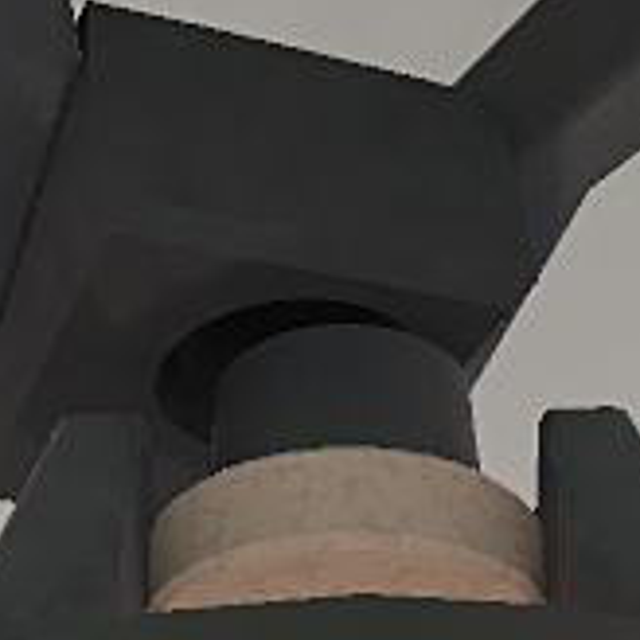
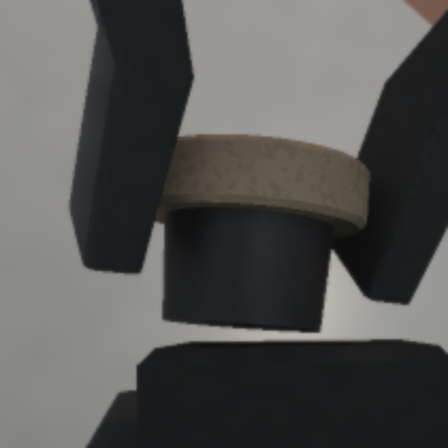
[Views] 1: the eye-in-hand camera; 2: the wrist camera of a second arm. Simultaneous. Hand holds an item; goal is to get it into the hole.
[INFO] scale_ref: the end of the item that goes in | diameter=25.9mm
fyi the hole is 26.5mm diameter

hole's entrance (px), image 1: (290, 381)
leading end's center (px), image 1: (343, 398)
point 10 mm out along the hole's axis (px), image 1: (300, 468)
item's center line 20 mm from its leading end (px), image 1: (346, 582)
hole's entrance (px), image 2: (269, 344)
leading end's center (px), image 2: (241, 325)
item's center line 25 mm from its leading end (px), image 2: (253, 166)
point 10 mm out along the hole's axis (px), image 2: (268, 280)
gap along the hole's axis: 2.9 mm
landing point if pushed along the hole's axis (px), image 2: (241, 344)
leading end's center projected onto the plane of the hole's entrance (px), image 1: (339, 374)

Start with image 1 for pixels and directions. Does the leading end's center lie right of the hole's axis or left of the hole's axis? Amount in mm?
right, 4.9 mm

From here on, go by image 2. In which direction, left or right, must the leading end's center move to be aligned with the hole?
right

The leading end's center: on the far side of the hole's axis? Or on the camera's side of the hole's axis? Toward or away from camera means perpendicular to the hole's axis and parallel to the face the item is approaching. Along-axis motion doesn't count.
camera's side
